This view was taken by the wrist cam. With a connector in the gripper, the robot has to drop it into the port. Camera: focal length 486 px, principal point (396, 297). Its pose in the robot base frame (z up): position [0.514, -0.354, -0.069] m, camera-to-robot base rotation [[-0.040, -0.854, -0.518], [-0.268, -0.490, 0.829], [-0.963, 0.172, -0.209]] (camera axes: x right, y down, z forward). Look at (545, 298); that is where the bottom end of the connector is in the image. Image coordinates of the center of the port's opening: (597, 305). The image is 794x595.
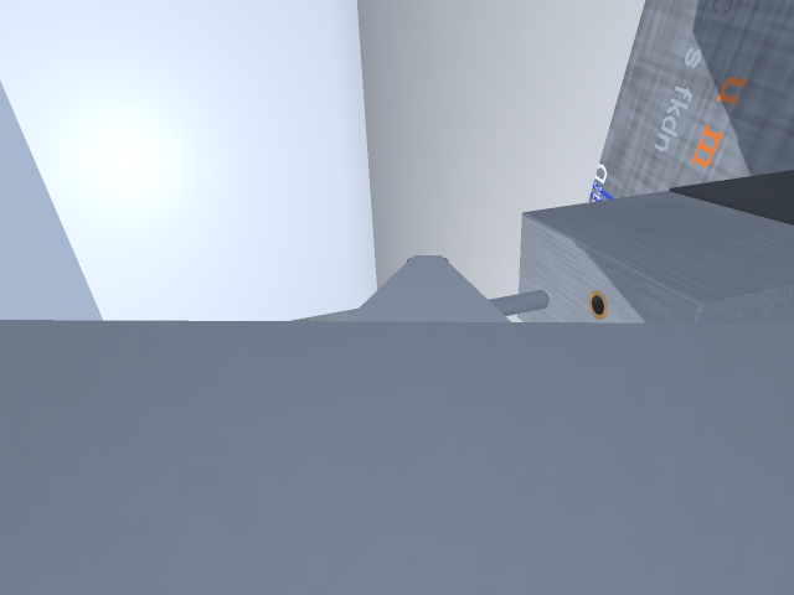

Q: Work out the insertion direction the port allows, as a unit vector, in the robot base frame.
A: [0.00, 0.00, -1.00]

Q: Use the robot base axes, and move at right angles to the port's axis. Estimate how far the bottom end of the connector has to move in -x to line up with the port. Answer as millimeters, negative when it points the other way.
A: 2.5

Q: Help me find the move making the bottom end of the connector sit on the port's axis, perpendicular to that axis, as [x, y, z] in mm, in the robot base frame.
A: [-2.5, -2.4, 0.0]

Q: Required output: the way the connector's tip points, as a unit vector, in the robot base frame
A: [0.00, 0.00, -1.00]
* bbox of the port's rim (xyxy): [591, 295, 604, 314]
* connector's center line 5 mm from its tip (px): (523, 302)
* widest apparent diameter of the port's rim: 20 px
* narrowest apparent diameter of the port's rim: 12 px
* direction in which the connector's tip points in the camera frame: [0.96, -0.17, 0.21]
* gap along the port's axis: 11.3 mm
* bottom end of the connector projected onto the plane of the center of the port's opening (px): (593, 289)
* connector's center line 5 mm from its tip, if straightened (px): (523, 302)
